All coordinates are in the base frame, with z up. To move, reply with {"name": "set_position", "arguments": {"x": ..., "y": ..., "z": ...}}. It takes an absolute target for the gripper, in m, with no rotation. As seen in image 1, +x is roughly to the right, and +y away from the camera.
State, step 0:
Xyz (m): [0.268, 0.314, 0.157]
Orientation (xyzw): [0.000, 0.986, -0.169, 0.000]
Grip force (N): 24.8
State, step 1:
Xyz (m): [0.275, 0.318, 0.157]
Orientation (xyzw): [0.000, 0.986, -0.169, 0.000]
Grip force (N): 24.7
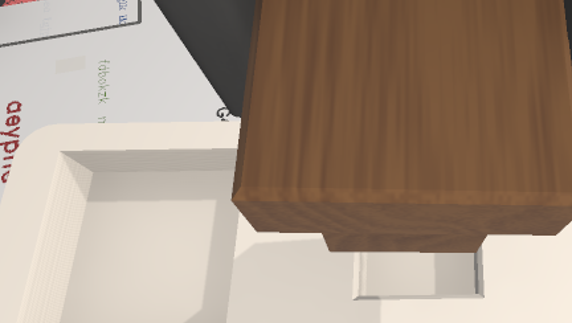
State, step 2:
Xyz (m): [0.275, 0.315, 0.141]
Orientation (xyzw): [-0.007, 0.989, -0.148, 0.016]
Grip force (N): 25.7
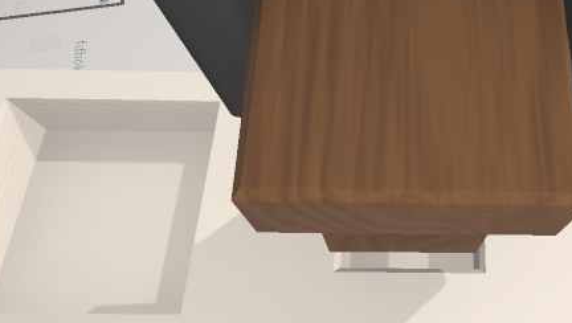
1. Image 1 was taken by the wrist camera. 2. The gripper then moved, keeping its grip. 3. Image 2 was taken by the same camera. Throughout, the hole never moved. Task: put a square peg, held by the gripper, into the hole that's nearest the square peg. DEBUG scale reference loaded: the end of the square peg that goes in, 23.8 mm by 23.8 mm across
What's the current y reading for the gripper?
0.315
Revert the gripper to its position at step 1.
{"name": "set_position", "arguments": {"x": 0.275, "y": 0.318, "z": 0.157}}
